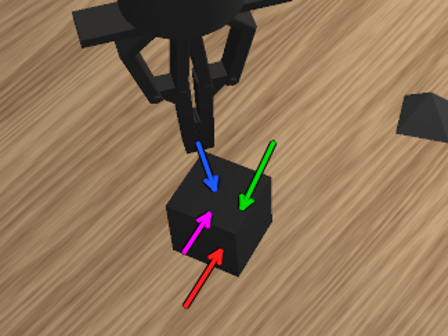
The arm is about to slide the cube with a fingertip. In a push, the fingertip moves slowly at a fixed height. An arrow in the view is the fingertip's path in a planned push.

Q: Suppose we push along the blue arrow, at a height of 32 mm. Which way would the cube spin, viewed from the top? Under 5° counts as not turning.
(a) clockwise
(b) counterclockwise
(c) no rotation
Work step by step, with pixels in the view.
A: The push goes from (198, 143) to (214, 189).
In the view, it goes mostly down.
The center of mass is at (221, 214). Projected to the push's height, it's at (220, 204).
The push's line passes through the center of mass.
Pushing down, through the center of mass, slides it with almost no turn.
Answer: c
